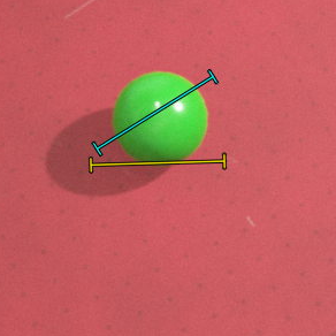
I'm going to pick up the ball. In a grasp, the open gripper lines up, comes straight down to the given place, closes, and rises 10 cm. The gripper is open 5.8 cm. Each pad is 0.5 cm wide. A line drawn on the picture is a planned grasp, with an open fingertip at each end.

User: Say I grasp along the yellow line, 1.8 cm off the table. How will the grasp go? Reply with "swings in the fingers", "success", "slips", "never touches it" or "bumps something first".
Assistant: slips
